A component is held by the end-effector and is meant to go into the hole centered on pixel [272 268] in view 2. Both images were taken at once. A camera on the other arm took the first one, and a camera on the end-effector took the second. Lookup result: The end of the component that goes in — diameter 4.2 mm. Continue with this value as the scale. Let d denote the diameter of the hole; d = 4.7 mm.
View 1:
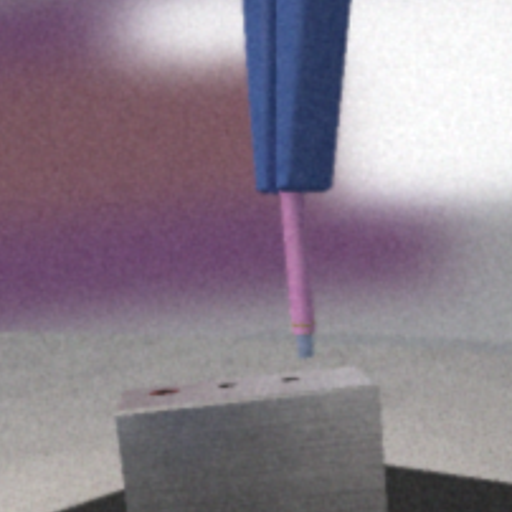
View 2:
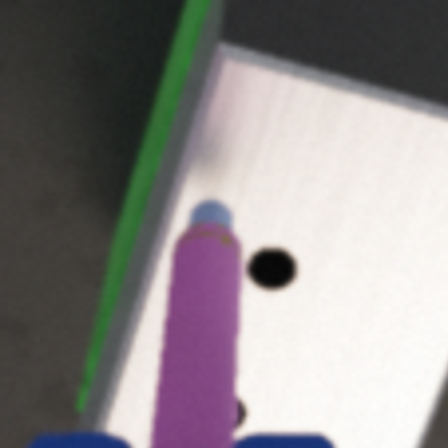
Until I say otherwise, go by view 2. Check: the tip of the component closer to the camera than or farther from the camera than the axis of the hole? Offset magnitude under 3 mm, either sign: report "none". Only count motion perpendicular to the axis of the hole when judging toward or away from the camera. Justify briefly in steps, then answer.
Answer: View 2: tip at (211, 218), hole at (272, 268)
View 1: tip at (306, 356), hole at (290, 379)
Let g be the gap along the axis, d the offset away from view 2's camera, and s the offset to the right in view 2
s ≈ -5.9 mm
In view 2 it looks -4.3 mm out along the axis: 0.47 g + 0.88 d + 0.03 s = -4.3
In view 1 it looks 5.6 mm out along the axis: 0.99 g - 0.05 d - 0.16 s = 5.6
Solving: g = 4.3 mm, d = -7.0 mm
Answer: Closer

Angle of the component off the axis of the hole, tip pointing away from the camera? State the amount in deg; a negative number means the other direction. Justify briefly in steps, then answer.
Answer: Tip at (211, 218)
30 mm back along its center line: (195, 404)
If it were straight, that would be at (190, 398)
The difference has a component of 5.6 px farther from the camera
At about 11.48 px/mm, that's 5.6 / 11.48 = 0.5 mm
Its rear end leans asin(0.5 / 30) = 1° that way, so its tip points closer to the camera
Answer: -1

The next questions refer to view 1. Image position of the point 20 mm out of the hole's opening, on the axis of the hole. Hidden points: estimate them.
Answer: (284, 303)

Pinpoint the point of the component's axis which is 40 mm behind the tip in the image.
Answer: (293, 207)

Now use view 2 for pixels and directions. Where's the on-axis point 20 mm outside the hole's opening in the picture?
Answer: (267, 382)

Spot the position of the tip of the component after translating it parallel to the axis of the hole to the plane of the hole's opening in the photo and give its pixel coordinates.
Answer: (213, 197)

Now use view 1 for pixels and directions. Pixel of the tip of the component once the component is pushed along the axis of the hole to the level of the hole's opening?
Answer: (307, 372)

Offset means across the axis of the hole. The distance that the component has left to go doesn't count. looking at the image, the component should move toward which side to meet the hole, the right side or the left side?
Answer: the left side

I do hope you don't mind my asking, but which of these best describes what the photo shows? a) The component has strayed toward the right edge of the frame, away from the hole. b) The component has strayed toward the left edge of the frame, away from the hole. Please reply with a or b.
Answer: a

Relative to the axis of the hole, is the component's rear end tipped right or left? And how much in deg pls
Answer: Left, 1 degree
